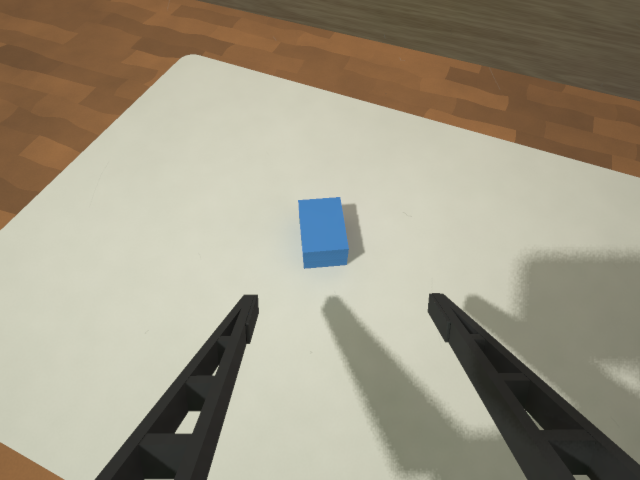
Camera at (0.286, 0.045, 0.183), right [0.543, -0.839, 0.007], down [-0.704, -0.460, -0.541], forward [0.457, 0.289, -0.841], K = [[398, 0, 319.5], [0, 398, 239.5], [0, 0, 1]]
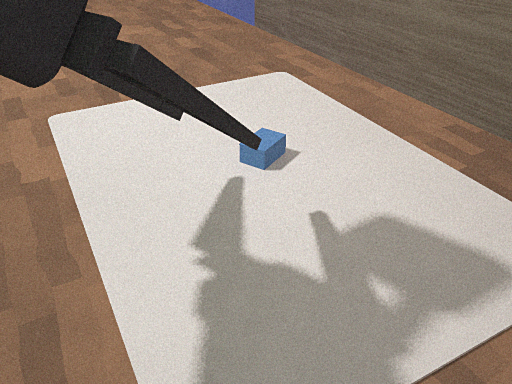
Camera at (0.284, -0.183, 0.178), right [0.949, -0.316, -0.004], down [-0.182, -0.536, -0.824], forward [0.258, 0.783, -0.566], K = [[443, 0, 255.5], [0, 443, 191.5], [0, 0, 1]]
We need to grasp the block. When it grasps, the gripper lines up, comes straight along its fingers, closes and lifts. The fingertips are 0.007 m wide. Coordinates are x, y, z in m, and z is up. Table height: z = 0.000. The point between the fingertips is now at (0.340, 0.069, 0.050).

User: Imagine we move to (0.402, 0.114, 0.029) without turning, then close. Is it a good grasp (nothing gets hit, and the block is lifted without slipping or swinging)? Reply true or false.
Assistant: false

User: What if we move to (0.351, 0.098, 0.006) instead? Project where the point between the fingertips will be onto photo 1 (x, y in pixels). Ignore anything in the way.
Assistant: (298, 293)

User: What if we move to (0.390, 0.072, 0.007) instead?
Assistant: (383, 259)

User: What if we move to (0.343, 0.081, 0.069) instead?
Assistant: (319, 254)

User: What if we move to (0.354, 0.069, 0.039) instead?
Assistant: (360, 287)

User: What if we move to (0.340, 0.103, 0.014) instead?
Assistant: (275, 297)

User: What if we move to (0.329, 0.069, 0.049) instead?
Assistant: (326, 330)
